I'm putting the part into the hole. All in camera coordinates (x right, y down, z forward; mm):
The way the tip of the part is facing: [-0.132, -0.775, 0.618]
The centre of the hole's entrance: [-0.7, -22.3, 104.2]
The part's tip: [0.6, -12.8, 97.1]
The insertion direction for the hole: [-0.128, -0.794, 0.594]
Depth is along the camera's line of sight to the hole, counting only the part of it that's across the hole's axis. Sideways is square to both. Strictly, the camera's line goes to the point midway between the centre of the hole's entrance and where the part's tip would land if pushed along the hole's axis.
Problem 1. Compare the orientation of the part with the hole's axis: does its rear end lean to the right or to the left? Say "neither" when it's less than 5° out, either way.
neither
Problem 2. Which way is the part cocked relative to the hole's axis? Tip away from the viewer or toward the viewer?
away
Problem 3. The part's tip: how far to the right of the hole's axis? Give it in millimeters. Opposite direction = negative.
-0.3
